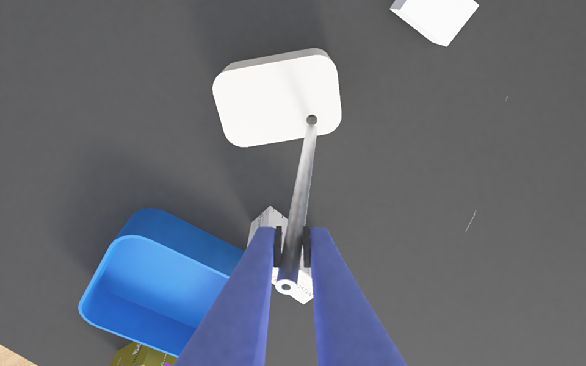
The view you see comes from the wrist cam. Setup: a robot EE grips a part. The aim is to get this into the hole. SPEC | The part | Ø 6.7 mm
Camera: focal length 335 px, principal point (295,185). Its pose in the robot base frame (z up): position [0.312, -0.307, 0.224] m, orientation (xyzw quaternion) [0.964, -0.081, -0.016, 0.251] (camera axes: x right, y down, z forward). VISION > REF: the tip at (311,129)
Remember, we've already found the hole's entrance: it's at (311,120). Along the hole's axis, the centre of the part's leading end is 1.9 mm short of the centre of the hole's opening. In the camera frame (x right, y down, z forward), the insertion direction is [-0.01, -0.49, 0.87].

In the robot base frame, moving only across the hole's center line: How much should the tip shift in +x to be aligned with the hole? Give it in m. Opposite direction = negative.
+0.0010
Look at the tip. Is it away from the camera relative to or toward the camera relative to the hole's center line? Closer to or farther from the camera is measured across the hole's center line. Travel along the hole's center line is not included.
away
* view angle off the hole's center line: 18°
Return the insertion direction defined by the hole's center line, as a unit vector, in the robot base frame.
[0.00, 0.00, -1.00]
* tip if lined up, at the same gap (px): (312,121)
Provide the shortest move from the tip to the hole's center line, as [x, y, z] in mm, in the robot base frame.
[1.0, 5.2, 0.0]
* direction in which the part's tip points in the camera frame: [0.10, -0.53, 0.84]
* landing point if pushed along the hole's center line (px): (311,128)
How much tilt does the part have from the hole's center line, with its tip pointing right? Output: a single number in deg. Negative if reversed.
+7
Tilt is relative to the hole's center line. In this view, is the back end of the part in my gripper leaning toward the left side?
Yes
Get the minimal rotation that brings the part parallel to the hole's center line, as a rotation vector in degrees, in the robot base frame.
[-2, 7, 0]
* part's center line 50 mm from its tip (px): (305,170)
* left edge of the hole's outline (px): (306,121)
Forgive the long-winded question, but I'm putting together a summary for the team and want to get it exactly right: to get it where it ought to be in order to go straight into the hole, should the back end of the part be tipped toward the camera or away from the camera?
Toward
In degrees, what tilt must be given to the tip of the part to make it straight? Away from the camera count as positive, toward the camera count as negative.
+2°
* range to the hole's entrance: 20.4 cm
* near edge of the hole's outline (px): (311,114)
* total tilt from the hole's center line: 7°
